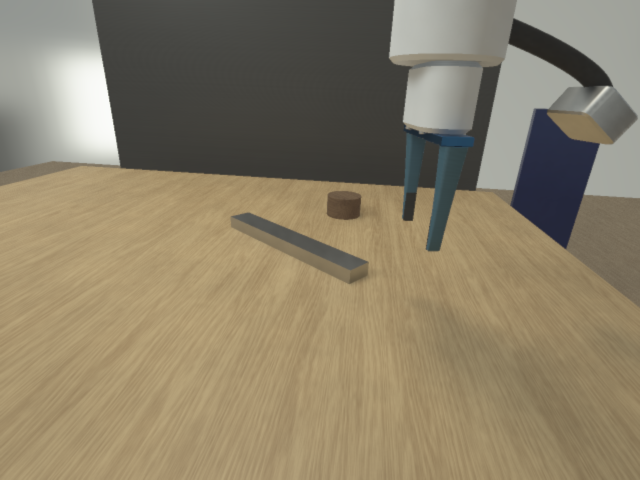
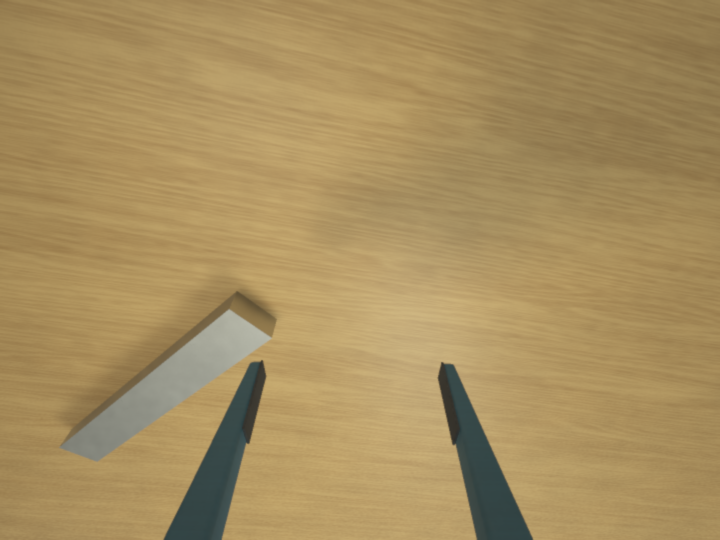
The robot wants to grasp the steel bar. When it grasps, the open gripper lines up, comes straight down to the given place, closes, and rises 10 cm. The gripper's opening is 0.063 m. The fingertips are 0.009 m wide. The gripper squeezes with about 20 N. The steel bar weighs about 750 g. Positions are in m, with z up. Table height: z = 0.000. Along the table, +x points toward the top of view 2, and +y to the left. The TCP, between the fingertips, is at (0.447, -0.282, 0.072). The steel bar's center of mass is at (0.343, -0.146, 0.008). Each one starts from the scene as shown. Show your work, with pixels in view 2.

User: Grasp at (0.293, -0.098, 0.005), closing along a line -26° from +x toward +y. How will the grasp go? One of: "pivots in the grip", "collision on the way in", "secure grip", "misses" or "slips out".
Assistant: Open fingertips: (113, 447) and (119, 406)
Their height above the table: 0.005 m
Way in: a finger hits the steel bar at (105, 416).
Answer: collision on the way in

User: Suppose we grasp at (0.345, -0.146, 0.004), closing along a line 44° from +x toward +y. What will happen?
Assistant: Open fingertips: (111, 362) and (197, 403)
Their height above the table: 0.004 m
Way in: clear.
The fingers overlap it by 0.012 m from their tips.
Width at the pads: 0.029 m
Once gripped, the pads press on it head-on.
Weight: about 750 g
Center of mass: (155, 390), 0.001 m horizontally from the middle of where it's gripped
The pads can hold that.
Answer: It's held firmly, and lifts cleanly.

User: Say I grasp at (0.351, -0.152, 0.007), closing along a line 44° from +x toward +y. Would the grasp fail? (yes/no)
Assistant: Open fingertips: (113, 359) and (201, 401)
Their height above the table: 0.007 m
Way in: clear.
The fingers overlap it by 0.009 m from their tips.
Width at the pads: 0.029 m
Once gripped, the pads press on it head-on.
Weight: about 750 g
Center of mass: (155, 390), 0.009 m horizontally from the middle of where it's gripped
The pads can hold that.
Answer: no

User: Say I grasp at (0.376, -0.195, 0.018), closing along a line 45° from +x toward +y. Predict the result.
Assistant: Open fingertips: (159, 346) and (252, 393)
Their height above the table: 0.018 m
Way in: clear.
Between the pads: nothing. They close 0.003 m short of it.
Answer: The fingers miss it, and close on air.

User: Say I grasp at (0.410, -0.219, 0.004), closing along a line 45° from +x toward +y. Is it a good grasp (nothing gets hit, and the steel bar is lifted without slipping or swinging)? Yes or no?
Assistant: Open fingertips: (195, 283) and (288, 340)
Their height above the table: 0.004 m
Way in: clear.
The fingers overlap it by 0.011 m from their tips.
Width at the pads: 0.029 m
Once gripped, the pads press on it head-on.
Weight: about 750 g
Center of mass: (155, 390), 0.099 m horizontally from the middle of where it's gripped
That's more twist than the pads can resist.
Answer: No

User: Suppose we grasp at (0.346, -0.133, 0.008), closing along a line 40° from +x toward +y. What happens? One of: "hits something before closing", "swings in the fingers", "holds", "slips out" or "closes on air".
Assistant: Open fingertips: (88, 364) and (175, 408)
Their height above the table: 0.008 m
Way in: clear.
The fingers overlap it by 0.008 m from their tips.
Width at the pads: 0.029 m
Once gripped, the pads press on it head-on.
Weight: about 750 g
Center of mass: (155, 390), 0.008 m horizontally from the middle of where it's gripped
The pads can hold that.
Answer: holds

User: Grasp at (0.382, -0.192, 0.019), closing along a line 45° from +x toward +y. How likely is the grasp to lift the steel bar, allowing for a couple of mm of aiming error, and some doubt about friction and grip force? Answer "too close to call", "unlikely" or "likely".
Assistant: Open fingertips: (151, 341) and (247, 389)
Their height above the table: 0.019 m
Way in: clear.
Between the pads: nothing. They close 0.003 m short of it.
Answer: unlikely

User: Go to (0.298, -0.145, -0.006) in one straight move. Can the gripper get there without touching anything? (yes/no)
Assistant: Path of the gripper's tip: (352, 368) to (181, 410)
Height above the table: 0.072 m to -0.006 m
After 0.159 m, a finger hits the steel bar at (160, 408).
Answer: no
